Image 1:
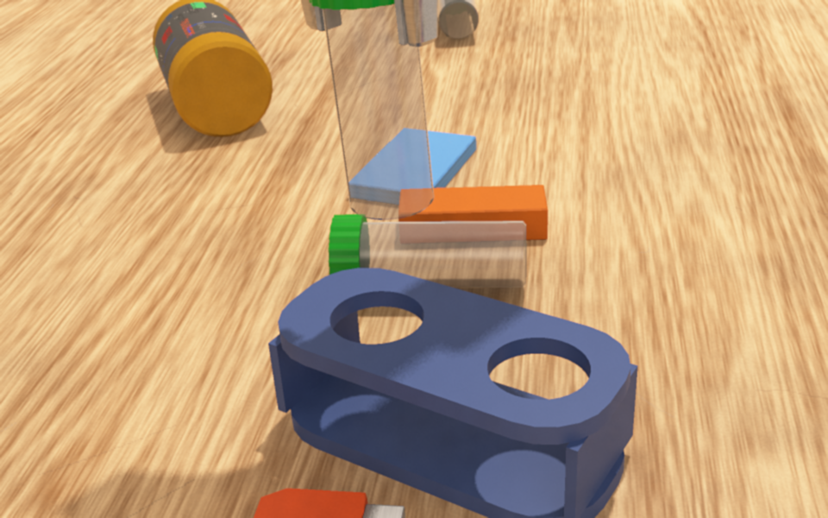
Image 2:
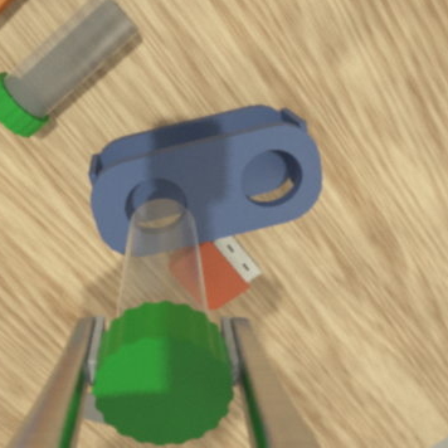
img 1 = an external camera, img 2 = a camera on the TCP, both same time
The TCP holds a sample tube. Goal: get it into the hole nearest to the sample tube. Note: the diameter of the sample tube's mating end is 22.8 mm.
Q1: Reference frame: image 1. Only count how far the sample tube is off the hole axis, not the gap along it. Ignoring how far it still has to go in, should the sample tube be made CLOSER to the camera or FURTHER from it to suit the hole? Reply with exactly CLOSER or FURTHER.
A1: CLOSER

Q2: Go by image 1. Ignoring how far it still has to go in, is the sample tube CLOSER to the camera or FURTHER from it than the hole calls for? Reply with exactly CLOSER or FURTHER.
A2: FURTHER

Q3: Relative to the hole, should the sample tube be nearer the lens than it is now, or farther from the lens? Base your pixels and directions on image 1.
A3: Nearer

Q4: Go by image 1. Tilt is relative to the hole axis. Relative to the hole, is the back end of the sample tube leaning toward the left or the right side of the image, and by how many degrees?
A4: Toward the left side, 3 degrees

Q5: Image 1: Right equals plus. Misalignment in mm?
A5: 6.6 mm

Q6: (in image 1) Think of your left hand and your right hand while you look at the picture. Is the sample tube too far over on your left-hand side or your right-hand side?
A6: It's too far over on the right-hand side.

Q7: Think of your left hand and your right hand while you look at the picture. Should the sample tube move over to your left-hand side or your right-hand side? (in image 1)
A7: It should move over to the left-hand side.

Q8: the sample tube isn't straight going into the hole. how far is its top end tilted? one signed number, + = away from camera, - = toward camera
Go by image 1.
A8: +4°

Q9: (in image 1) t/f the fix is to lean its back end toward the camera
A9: true
